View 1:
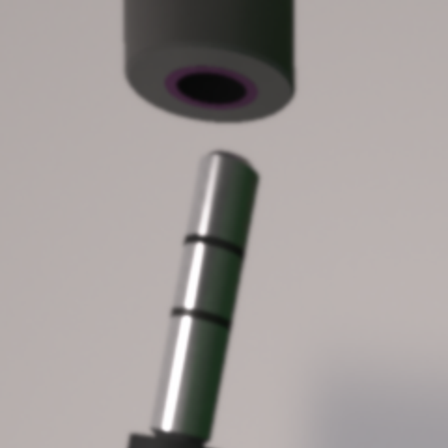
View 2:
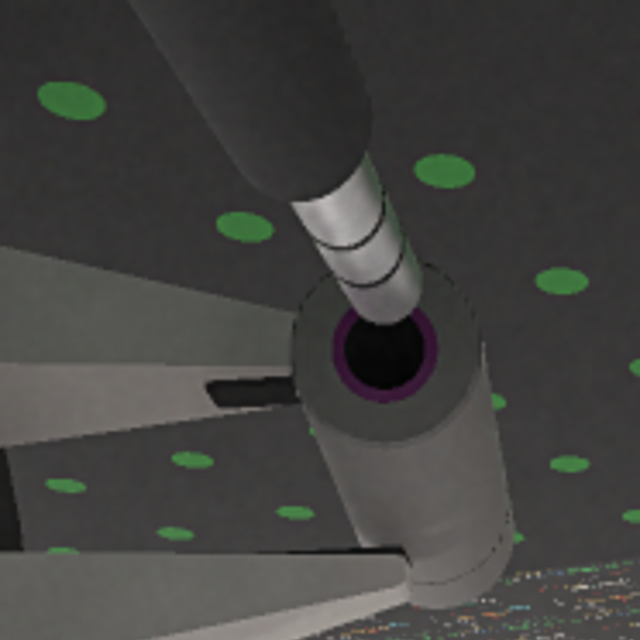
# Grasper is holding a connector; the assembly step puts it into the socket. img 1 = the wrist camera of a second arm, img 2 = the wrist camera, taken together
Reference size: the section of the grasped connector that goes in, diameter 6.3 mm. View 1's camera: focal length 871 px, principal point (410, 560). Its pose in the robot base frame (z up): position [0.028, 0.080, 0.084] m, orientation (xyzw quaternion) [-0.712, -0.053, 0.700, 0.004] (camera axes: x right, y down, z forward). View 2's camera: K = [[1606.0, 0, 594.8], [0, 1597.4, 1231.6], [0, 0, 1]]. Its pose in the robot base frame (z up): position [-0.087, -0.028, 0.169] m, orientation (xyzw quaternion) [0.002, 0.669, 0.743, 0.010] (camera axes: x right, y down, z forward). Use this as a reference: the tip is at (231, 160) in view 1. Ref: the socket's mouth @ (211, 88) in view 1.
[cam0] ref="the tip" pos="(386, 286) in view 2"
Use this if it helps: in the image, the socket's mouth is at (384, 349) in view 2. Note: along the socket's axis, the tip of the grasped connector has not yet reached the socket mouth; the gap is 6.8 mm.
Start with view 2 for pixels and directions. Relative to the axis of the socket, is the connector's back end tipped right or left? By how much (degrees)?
left, 5°

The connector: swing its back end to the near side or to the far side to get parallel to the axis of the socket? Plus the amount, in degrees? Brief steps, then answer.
If it were straight, the connector would be seen about 30° from end-on
It's seen about 21° from end-on
Its back end leans 30 - 21 = 9° to the near side, so its tip points to the far side
=> far side, 9°

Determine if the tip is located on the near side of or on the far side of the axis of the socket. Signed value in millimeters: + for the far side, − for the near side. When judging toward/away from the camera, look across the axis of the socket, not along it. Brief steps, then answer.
View 2: tip at (386, 286), socket at (384, 349)
View 1: tip at (231, 160), socket at (211, 88)
Let g be the gap along the axis, d the offset away from view 2's camera, and s the offset to the right in view 2
s ≈ 1.6 mm
In view 2 it looks 4.4 mm out along the axis: 0.48 g + 0.88 d - 0.01 s = 4.4
In view 1 it looks 6.5 mm out along the axis: 0.91 g - 0.19 d + 0.36 s = 6.5
Solving: g = 6.8 mm, d = 1.3 mm
=> 1.3

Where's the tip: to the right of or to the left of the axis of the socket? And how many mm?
right, 1.6 mm
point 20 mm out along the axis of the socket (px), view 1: (214, 287)
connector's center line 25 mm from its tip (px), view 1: (187, 396)
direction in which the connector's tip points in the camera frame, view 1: [0.19, -0.98, -0.02]
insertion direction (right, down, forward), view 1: [0.00, -1.00, -0.06]
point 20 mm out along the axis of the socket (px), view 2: (343, 208)
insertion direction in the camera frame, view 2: [0.02, -0.02, 1.00]
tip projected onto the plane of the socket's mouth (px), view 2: (398, 329)
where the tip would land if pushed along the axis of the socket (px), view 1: (230, 94)
